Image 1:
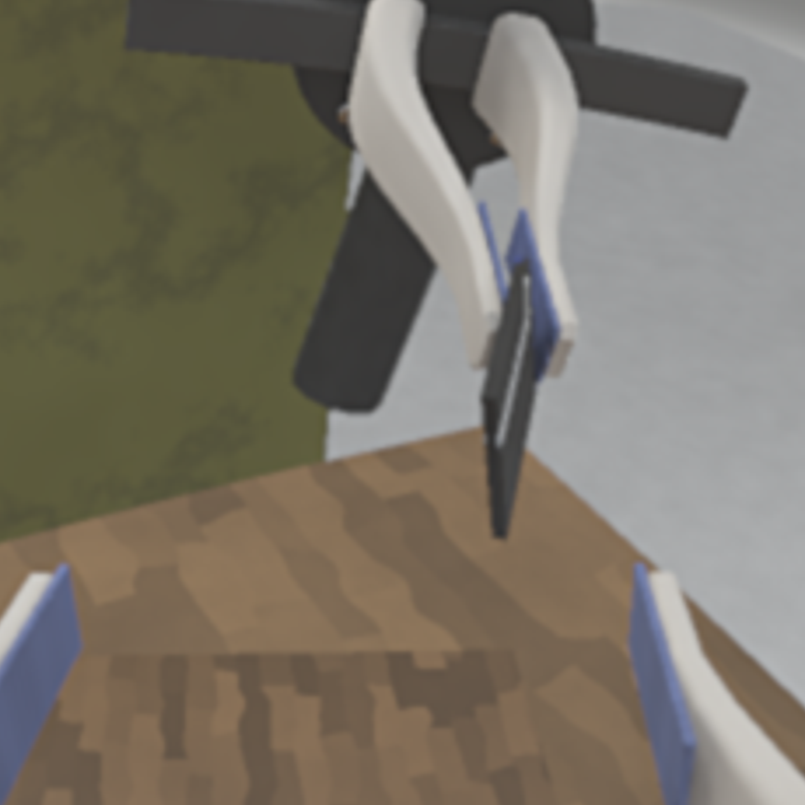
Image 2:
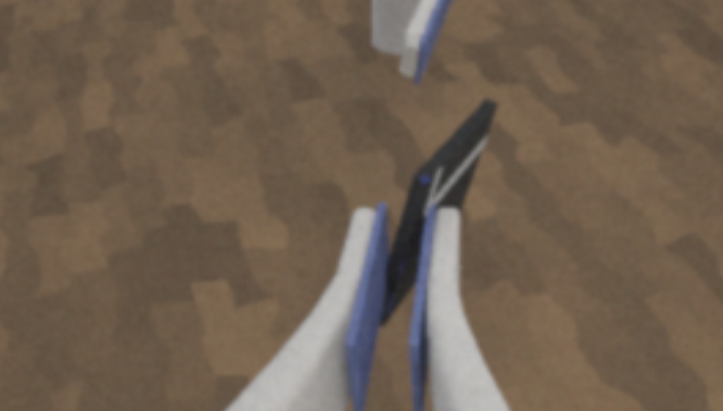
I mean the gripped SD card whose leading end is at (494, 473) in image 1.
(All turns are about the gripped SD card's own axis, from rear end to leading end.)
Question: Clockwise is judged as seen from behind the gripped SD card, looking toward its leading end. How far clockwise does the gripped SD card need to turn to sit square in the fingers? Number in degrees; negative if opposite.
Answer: -18

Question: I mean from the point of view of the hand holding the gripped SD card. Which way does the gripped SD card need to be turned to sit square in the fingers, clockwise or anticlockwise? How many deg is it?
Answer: Anticlockwise, 18°
